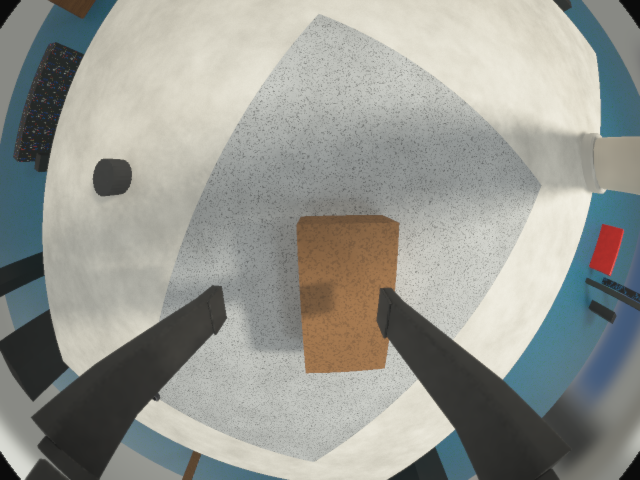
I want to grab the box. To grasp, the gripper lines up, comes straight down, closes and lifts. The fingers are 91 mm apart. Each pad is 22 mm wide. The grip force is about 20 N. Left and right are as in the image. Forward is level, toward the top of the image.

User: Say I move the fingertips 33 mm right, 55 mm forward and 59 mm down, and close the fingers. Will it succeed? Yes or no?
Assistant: No
